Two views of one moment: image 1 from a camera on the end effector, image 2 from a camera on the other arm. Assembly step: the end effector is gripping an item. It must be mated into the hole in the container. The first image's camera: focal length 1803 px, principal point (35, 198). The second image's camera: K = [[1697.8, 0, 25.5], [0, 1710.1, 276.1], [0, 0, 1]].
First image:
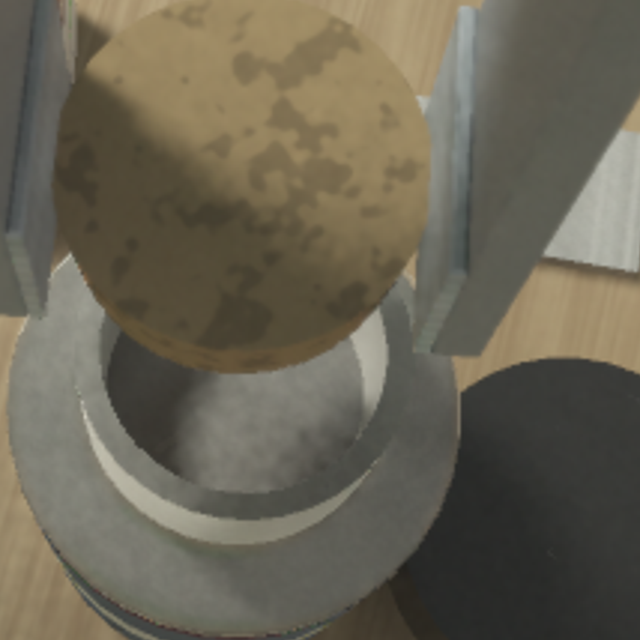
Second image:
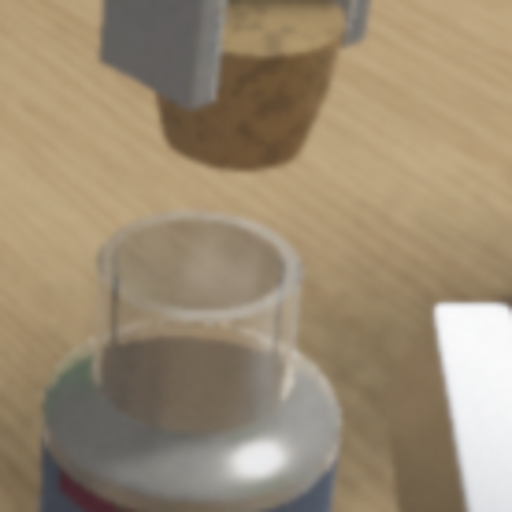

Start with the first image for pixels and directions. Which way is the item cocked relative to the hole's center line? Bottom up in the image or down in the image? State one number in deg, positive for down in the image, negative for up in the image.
2
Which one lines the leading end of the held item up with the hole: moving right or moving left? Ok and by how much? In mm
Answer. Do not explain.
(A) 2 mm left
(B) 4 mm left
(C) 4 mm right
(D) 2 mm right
D
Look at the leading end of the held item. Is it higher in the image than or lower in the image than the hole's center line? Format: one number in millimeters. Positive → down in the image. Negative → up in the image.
-4
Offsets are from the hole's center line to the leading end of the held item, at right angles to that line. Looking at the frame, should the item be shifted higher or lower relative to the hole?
Lower
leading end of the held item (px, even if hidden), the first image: (233, 249)
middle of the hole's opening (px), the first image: (242, 349)
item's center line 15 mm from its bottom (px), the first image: (238, 194)
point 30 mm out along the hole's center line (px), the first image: (256, 278)
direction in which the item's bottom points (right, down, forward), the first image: [0.08, 0.33, 0.94]
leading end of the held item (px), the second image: (232, 135)
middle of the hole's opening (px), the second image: (199, 263)
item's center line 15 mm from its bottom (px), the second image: (242, 52)
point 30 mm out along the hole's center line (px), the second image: (209, 106)
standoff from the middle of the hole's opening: 25 mm
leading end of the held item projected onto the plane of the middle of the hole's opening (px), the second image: (223, 267)
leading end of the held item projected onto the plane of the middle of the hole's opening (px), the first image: (224, 313)
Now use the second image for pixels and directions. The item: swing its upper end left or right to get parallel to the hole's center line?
left
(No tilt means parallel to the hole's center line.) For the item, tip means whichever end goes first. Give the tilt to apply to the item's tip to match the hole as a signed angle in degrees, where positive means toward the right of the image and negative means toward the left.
+2°
